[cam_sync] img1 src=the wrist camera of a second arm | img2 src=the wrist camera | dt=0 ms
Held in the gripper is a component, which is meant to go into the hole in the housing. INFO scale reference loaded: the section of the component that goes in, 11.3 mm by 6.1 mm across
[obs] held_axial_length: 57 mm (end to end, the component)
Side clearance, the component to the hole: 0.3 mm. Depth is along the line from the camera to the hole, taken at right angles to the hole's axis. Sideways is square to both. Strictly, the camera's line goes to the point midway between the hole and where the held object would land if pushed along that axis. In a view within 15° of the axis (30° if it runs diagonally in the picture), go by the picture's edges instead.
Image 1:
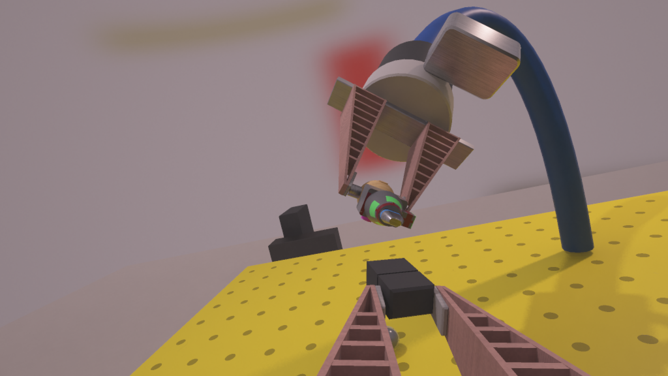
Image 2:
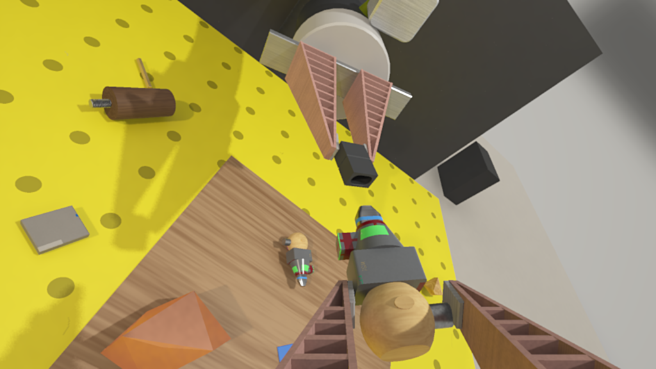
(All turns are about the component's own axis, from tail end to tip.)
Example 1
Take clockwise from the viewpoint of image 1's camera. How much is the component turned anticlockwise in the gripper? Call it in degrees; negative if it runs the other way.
6
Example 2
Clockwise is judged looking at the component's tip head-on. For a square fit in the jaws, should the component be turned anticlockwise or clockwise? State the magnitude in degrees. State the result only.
Clockwise, 6°
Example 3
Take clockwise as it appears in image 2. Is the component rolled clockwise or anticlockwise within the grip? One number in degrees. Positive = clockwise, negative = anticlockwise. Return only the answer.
6
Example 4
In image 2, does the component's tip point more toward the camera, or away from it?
Away
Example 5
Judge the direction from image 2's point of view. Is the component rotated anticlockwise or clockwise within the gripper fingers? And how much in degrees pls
Clockwise, 6°
